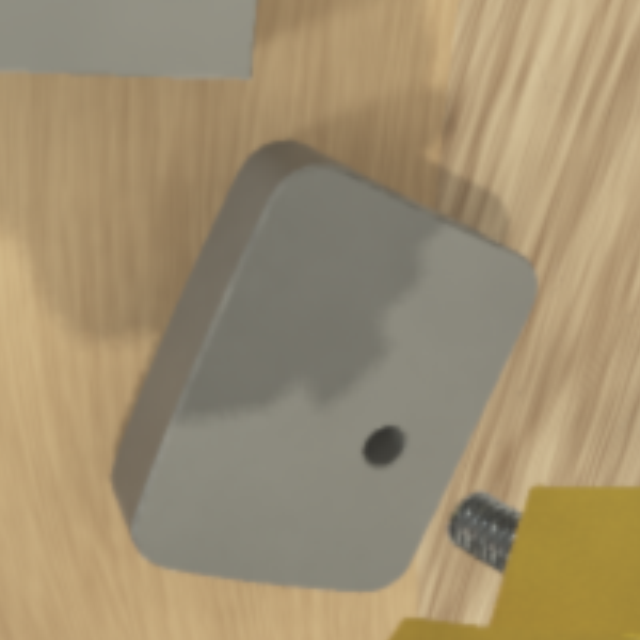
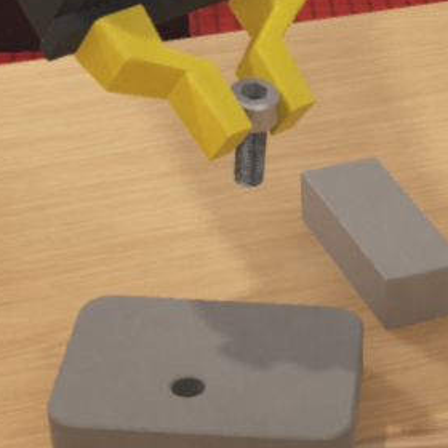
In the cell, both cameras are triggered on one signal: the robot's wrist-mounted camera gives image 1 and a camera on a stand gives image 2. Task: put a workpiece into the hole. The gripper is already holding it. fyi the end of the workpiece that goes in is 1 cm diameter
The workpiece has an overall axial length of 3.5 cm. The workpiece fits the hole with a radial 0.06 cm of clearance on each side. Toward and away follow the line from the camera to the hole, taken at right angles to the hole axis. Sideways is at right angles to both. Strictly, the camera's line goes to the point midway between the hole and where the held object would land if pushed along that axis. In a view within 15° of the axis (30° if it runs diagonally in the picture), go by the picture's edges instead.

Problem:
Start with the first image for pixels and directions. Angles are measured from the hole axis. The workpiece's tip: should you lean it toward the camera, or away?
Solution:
away

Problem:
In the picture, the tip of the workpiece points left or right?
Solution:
left

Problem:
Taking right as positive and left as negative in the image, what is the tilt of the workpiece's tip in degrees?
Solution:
-10°

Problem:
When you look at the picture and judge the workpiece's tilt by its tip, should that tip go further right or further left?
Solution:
The tip should go further right.

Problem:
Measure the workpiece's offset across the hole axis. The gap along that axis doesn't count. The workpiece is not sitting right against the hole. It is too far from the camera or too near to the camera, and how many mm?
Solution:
Too near to the camera, by 37 mm.

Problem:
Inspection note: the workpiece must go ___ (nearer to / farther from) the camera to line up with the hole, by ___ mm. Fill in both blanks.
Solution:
Farther from, 37 mm
